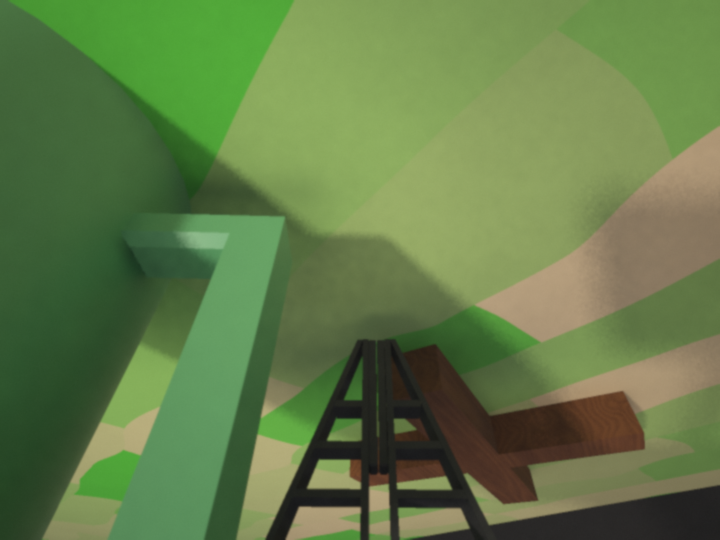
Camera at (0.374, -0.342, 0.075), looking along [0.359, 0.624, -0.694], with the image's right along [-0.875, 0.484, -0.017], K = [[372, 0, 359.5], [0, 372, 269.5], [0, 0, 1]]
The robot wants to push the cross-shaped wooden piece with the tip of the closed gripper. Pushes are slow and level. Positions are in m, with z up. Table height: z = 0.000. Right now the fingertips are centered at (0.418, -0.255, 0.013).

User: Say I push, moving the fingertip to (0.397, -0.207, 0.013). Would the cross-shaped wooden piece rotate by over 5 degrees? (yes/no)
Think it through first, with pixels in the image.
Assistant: The push goes from (376, 345) to (488, 395).
In the image, it goes mostly right.
The center of mass is at (478, 445). Projected to the push's height, it's at (480, 453).
The push's line passes above the center of mass.
Pushing right, above the center of mass, turns it clockwise.
Answer: yes
